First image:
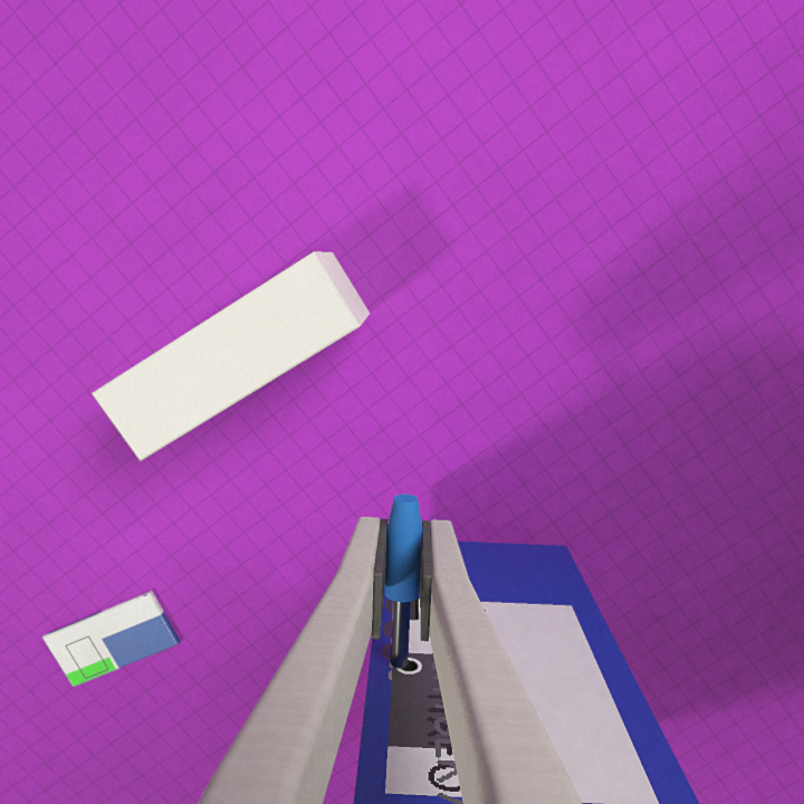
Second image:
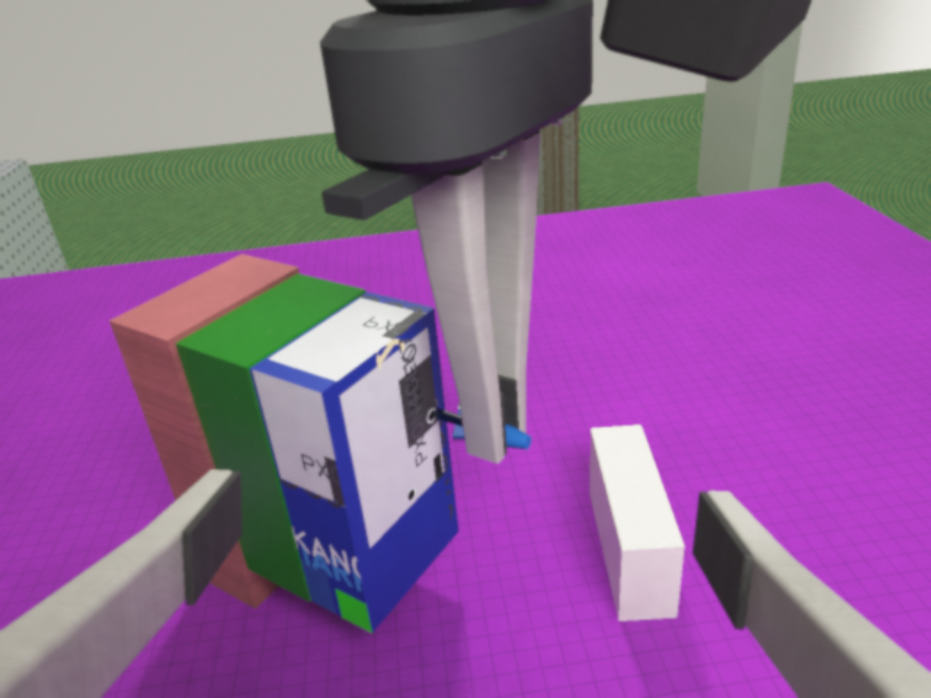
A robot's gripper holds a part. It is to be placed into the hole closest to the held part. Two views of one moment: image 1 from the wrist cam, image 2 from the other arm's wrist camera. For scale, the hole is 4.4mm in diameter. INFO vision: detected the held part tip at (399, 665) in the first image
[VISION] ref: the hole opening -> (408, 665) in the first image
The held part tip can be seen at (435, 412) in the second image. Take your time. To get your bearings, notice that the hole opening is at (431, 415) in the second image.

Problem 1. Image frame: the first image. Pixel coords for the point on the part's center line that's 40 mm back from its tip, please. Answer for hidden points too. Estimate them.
(405, 499)

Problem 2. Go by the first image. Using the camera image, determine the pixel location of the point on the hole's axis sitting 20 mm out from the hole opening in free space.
(412, 585)

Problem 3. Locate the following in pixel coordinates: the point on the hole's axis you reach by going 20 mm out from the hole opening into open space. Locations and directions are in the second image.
(476, 430)

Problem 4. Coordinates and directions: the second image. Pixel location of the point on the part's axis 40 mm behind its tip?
(527, 442)

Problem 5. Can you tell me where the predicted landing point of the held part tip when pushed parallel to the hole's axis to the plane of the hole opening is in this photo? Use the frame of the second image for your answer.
(434, 412)

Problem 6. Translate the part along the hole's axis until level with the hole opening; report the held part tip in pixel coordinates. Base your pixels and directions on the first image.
(399, 665)

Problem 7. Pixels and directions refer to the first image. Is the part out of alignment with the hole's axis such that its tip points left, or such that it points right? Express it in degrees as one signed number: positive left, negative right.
0

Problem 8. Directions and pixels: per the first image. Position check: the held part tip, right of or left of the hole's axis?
left

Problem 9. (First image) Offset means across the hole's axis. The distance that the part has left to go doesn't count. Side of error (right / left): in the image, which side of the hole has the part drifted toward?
Left
